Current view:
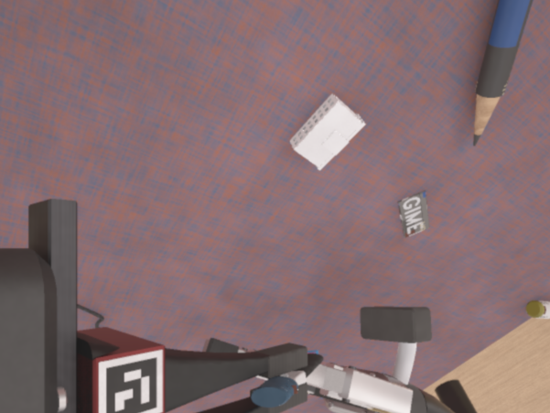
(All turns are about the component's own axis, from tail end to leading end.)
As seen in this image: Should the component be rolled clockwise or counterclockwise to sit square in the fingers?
Clockwise
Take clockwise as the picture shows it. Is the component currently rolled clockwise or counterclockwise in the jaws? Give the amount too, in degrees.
9° counterclockwise
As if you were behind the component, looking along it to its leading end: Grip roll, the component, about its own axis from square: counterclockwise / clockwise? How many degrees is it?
9° counterclockwise
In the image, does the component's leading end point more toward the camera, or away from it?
Away
